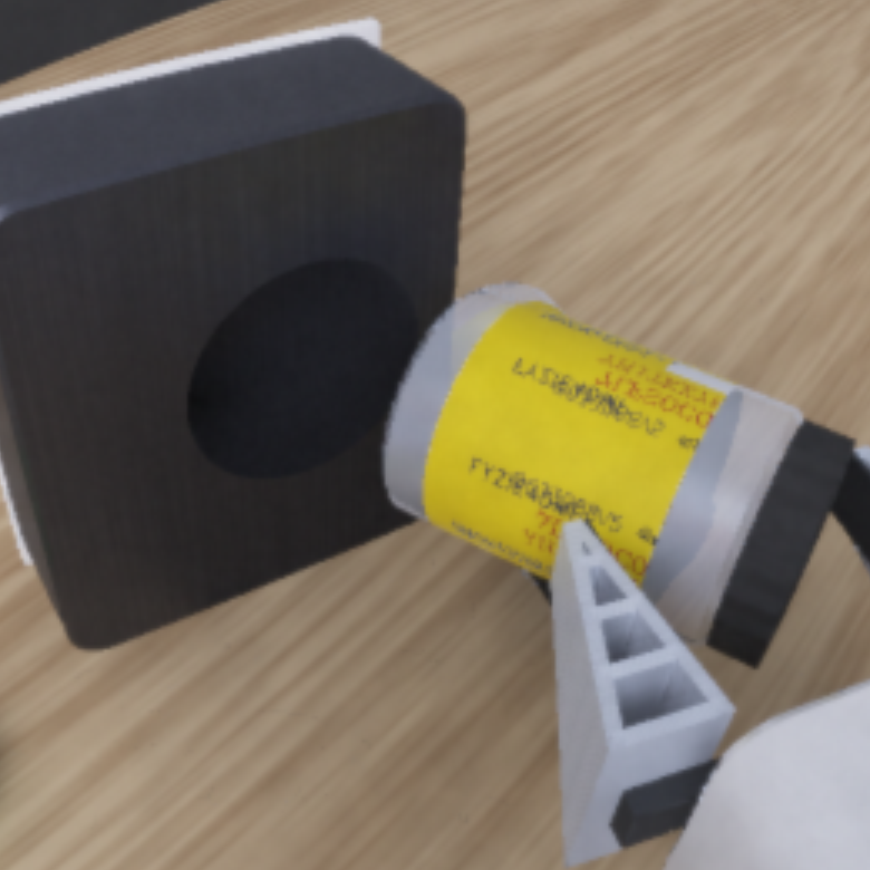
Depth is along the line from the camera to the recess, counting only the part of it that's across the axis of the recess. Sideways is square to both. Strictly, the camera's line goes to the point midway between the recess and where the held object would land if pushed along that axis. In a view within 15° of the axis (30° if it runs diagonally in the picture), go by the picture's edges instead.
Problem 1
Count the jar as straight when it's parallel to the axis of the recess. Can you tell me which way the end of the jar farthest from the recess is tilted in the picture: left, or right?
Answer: Right

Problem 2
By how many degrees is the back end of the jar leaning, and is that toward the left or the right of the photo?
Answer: 21°, toward the right.

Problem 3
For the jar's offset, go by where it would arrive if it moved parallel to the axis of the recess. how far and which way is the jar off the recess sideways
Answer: 20.0 mm right

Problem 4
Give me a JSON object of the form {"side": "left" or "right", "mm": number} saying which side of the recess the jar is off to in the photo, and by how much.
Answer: {"side": "right", "mm": 20.0}
